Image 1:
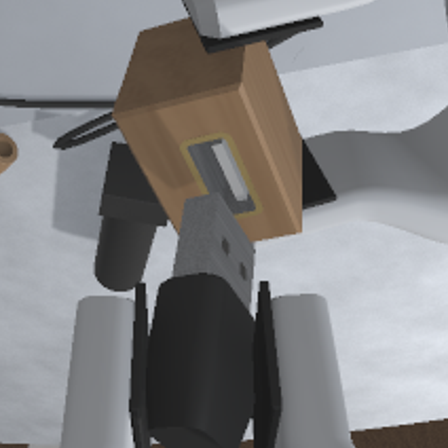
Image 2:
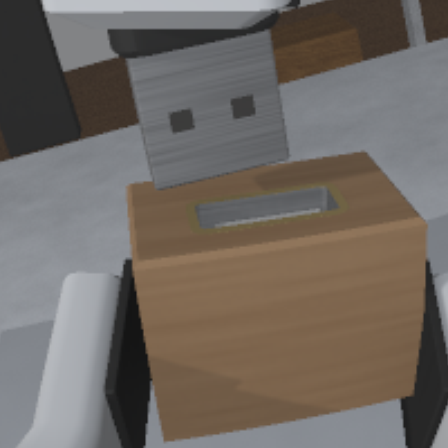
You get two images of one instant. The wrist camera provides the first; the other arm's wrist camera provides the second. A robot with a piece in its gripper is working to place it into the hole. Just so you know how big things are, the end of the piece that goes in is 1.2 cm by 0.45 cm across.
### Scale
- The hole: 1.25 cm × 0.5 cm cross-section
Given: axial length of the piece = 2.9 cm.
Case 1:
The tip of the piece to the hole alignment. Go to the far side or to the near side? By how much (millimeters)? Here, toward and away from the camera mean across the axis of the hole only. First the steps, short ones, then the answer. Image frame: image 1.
Image 1: tip at (221, 224), hole at (222, 179)
Image 2: tip at (219, 167), hole at (266, 207)
Let g be the gap along the axis, d the offset away from image 1's camera, and s the offset to the right in image 1
s ≈ 0.5 mm
In image 1 it looks 5.6 mm out along the axis: 0.68 g + 0.74 d = 5.6
In image 2 it looks -3.9 mm across the axis (right is positive): -0.97 d - 0.26 s = -3.9
Solving: g = 4.0 mm, d = 3.9 mm
So: near side, 3.9 mm
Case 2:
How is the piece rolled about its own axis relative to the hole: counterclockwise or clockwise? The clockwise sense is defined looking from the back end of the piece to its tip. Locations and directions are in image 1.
counterclockwise
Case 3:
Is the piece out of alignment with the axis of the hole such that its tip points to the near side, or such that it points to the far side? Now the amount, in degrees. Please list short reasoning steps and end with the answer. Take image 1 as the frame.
If it were straight, the piece would be seen about 46° from end-on
It's seen about 52° from end-on
Its back end leans 52 - 46 = 6° to the far side, so its tip points to the near side
So: near side, 6°
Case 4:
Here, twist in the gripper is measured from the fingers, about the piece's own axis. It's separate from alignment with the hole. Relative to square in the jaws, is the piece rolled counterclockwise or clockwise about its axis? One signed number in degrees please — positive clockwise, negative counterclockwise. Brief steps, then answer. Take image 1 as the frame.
Across its tip, its midline runs from (205, 227) to (238, 221)
Square in the fingers, that would run from (203, 222) to (239, 226)
So it's rolled about 25° counterclockwise
So: -25
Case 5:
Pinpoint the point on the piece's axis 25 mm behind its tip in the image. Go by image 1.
(197, 411)
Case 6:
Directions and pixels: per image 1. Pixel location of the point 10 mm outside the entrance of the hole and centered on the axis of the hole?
(215, 238)
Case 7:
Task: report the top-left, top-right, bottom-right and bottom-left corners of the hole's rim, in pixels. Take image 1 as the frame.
(185, 146), (224, 137), (257, 210), (220, 217)
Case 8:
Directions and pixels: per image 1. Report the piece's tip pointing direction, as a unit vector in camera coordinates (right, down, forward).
[0.12, -0.66, 0.74]
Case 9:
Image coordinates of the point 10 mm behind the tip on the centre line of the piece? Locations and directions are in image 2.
(198, 58)
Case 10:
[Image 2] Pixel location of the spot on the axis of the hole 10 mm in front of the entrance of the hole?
(258, 102)
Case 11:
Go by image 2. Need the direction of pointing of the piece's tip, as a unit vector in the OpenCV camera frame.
[0.16, 0.95, 0.27]
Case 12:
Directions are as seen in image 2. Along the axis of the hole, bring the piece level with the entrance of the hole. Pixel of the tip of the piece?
(223, 207)
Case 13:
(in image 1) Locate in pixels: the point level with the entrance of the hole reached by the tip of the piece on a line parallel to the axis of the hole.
(224, 201)
